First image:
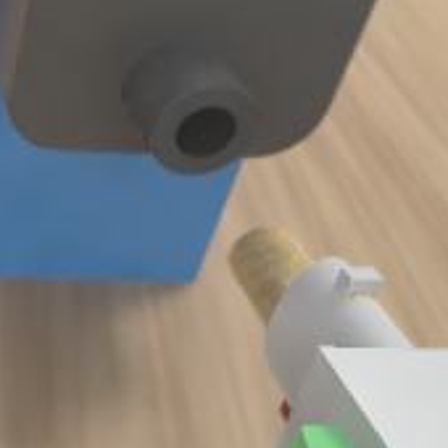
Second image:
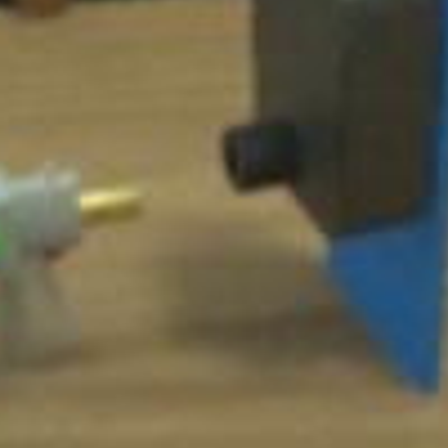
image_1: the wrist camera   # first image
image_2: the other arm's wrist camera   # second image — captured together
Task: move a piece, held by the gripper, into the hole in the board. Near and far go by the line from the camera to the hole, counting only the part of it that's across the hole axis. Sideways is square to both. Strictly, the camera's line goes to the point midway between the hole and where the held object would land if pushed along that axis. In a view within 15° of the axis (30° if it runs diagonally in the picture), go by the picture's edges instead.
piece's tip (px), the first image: (260, 252)
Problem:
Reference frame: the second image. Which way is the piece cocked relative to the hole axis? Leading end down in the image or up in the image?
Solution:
down
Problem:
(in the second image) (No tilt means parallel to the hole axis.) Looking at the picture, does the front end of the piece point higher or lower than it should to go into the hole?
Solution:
lower
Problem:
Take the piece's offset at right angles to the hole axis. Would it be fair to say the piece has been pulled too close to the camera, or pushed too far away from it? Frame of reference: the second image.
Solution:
pushed
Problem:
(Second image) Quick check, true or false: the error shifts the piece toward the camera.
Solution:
False
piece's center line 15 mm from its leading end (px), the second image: (68, 211)
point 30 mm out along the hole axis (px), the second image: (97, 188)
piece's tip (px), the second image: (137, 199)
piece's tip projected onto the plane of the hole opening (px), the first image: (195, 159)
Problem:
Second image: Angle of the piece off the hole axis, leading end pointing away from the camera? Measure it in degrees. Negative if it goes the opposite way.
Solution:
-1
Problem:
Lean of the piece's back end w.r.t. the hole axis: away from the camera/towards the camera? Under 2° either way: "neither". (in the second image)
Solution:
neither
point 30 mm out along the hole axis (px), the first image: (306, 265)
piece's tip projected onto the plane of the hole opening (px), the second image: (231, 179)
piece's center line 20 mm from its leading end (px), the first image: (337, 364)
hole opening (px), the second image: (231, 161)
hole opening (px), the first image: (205, 132)
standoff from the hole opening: 21.7 mm
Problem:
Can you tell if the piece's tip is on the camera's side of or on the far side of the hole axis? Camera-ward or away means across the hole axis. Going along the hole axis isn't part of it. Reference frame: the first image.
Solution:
far side
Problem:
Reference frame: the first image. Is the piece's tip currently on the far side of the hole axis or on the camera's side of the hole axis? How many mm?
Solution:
3.2 mm to the far side
